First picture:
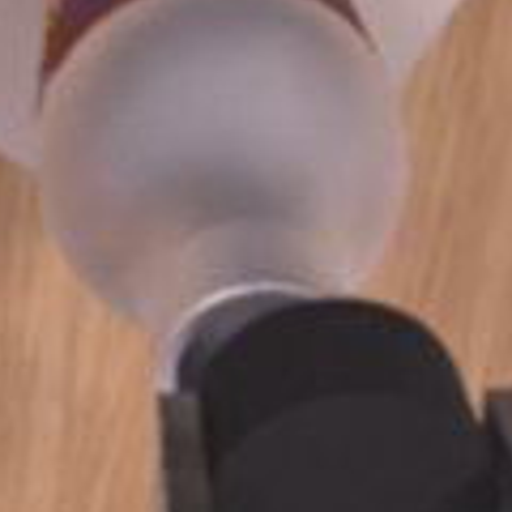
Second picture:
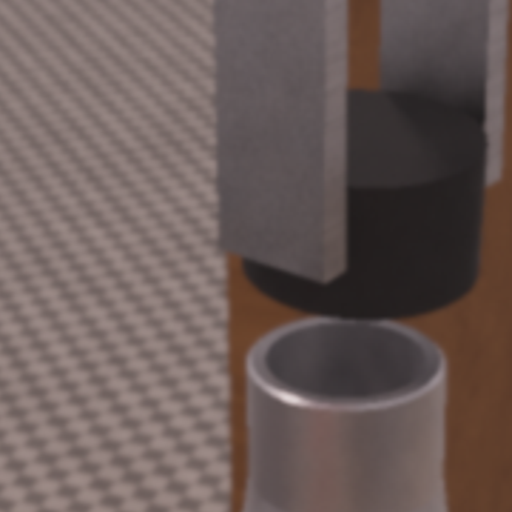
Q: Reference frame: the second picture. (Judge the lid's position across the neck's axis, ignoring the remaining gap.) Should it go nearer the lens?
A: Yes
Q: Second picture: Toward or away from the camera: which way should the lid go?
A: Toward the camera
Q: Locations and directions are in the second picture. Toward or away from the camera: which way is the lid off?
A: Away from the camera
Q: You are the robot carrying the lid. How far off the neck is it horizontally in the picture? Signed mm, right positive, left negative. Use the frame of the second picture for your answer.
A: +1.5 mm
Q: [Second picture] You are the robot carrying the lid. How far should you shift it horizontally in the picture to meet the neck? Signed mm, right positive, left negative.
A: -1.5 mm
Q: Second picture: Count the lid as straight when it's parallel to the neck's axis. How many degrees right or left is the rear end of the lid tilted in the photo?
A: 2° right.
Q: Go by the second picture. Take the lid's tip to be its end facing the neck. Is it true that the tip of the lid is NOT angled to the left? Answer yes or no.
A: no
